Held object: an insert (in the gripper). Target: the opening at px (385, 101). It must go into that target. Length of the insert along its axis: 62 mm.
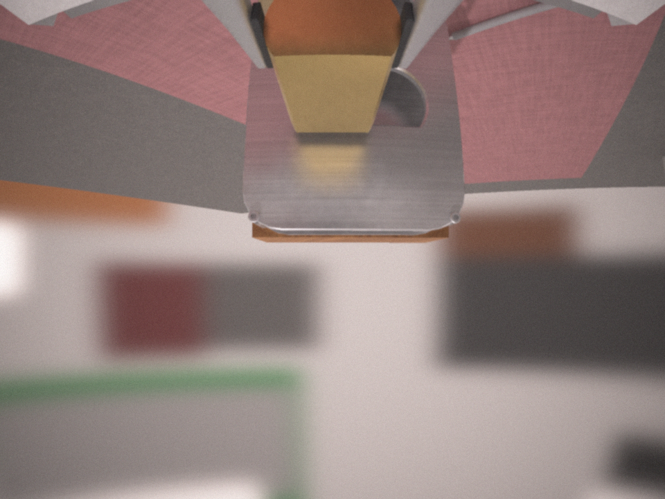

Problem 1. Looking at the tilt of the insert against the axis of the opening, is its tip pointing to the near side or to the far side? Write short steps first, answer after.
Tip at (332, 109)
50 mm back along its center line: (332, 45)
If it were straight, that would be at (334, 40)
The difference has a component of 5.4 px to the near side
At about 2.81 px/mm, that's 5.4 / 2.81 = 1.9 mm
Its back end leans asin(1.9 / 50) = 2° that way, so its tip points to the far side
Answer: Far side
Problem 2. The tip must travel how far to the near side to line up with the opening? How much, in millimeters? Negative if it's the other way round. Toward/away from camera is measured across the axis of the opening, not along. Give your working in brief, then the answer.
Tip at (332, 109), opening at (385, 101)
Gap along the axis ≈ 9.3 mm
Pushed straight in, it lands at (332, 118)
Its miss has a component of 27.3 px to the near side
Scale that way ≈ 2.03 px/mm
Offset = 27.3 / 2.03 = 13.4 mm
Answer: -13.4
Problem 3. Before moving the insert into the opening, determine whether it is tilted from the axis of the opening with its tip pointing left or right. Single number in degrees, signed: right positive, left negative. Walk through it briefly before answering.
Tip at (332, 109)
50 mm back along its center line: (332, 45)
If it were straight, that would be at (334, 40)
The difference has a component of 1.0 px left
At about 3.53 px/mm, that's 1.0 / 3.53 = 0.3 mm
Its back end leans asin(0.3 / 50) = 0° that way
Answer: 0
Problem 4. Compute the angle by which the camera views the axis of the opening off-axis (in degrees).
27
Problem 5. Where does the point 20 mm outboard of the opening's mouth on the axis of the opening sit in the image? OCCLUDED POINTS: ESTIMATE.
(392, 80)
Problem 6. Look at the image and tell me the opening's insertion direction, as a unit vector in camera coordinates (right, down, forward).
[-0.01, 0.04, 1.00]
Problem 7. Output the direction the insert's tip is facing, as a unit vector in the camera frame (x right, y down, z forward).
[0.00, 0.00, 1.00]
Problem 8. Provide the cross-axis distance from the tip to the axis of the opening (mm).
25.1
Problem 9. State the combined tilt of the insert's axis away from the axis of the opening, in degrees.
2
